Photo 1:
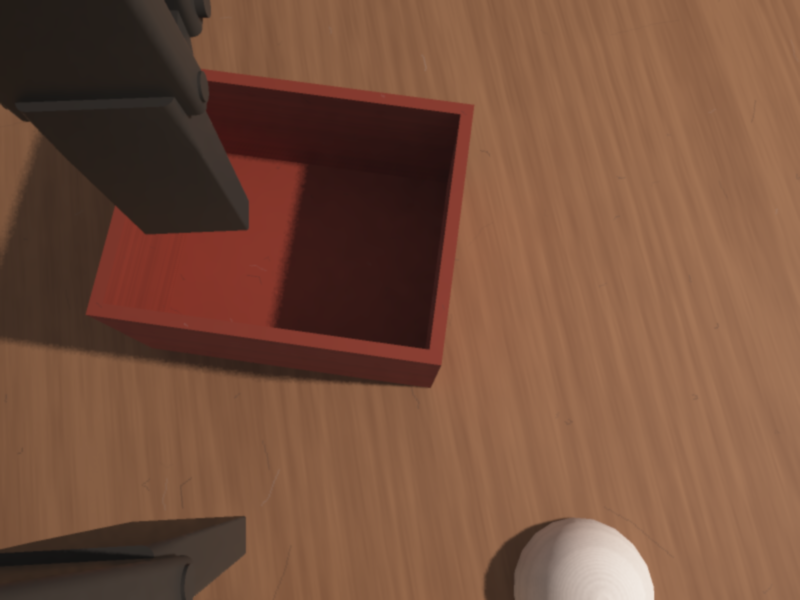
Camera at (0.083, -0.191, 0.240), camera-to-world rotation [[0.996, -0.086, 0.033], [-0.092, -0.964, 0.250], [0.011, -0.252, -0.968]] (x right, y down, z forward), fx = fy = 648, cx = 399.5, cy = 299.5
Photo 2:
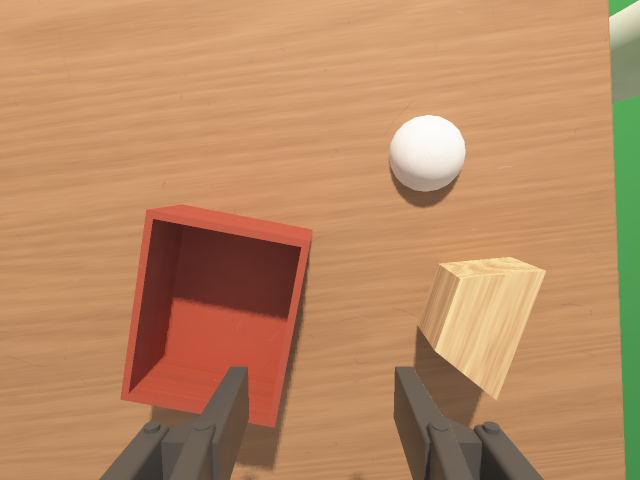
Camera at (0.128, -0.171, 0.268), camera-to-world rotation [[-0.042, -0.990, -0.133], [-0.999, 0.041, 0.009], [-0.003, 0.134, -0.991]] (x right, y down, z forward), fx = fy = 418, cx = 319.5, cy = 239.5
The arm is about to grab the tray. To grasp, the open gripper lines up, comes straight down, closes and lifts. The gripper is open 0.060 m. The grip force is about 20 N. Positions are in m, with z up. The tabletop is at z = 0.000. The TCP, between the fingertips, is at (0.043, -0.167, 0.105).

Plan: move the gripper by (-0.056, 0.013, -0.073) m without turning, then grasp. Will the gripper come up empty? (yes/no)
yes

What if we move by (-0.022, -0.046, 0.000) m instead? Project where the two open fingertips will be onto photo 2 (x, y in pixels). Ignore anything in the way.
(360, 438) and (504, 439)

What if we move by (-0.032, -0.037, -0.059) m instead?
(335, 392) and (442, 392)
